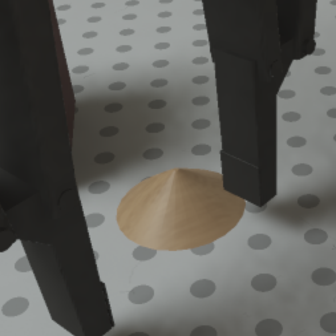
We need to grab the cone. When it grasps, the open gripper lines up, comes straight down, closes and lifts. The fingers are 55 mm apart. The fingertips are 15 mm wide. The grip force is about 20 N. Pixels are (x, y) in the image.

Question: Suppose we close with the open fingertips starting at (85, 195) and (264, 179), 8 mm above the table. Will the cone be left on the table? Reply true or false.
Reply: true
